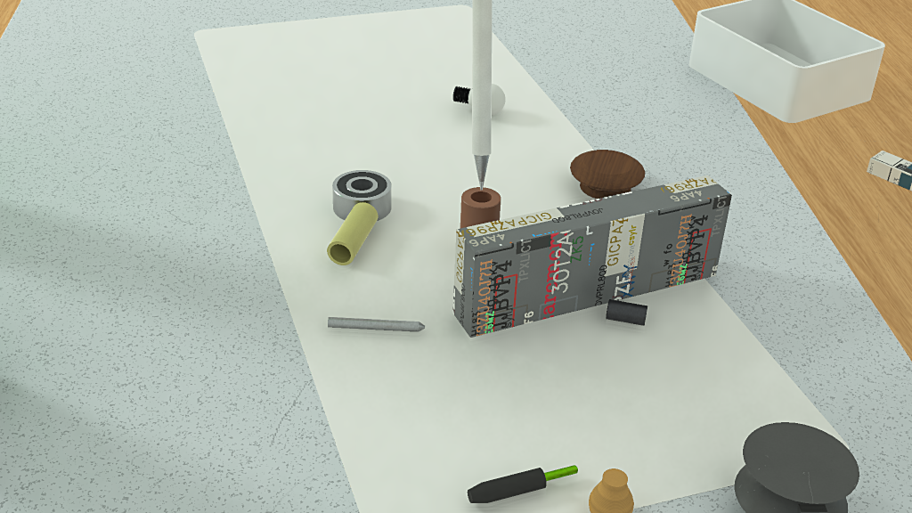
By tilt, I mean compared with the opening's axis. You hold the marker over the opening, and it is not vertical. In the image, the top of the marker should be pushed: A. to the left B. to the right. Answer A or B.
B

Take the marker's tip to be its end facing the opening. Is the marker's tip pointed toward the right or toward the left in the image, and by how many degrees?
Toward the right, 2.8°

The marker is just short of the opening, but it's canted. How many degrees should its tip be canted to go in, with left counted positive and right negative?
+2.8°

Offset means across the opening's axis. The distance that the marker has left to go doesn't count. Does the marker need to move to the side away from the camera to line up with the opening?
No

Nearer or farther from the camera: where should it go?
nearer

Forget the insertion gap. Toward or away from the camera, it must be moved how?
Toward the camera

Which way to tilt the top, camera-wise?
Toward the camera.

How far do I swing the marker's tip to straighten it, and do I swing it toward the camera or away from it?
15.2°, away from the camera

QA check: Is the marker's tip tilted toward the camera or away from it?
The tip is tilted 15.2° toward the camera.
